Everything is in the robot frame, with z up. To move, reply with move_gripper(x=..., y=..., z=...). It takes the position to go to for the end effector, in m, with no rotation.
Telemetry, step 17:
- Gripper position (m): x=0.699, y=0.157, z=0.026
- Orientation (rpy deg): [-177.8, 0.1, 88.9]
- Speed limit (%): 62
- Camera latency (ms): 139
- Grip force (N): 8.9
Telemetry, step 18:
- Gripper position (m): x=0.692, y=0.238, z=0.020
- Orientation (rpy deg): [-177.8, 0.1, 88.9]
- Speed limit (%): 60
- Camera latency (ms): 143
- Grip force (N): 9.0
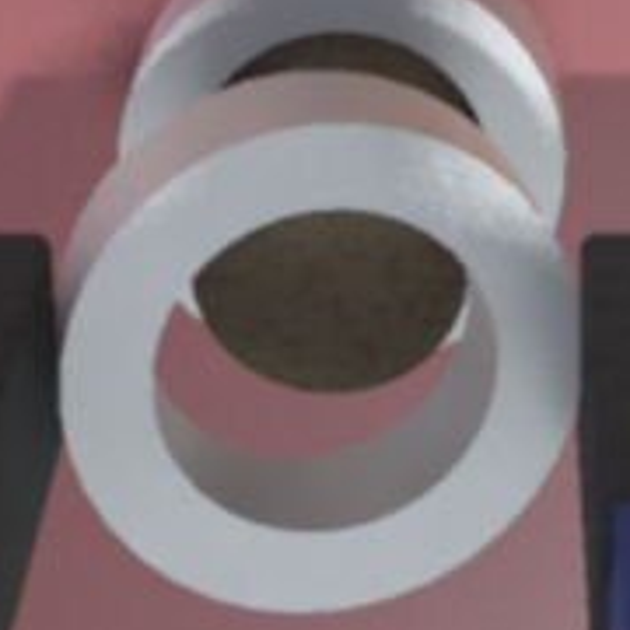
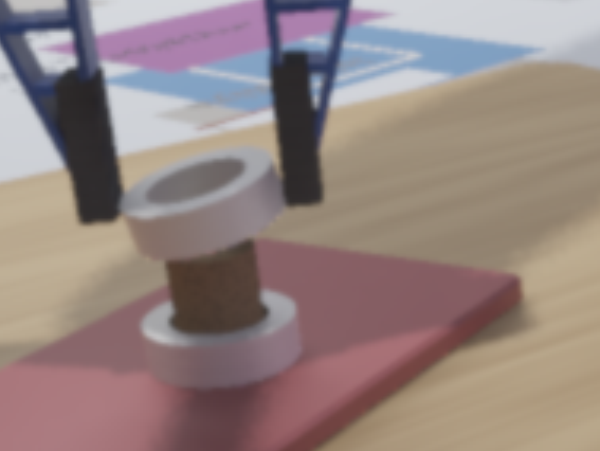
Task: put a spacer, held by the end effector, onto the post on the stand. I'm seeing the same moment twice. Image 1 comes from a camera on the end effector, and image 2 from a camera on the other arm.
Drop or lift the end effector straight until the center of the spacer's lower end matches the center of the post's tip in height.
move_gripper(x=0.692, y=0.238, z=0.016)
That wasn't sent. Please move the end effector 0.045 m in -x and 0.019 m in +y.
move_gripper(x=0.647, y=0.257, z=0.020)
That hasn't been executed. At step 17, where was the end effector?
x=0.699, y=0.157, z=0.026
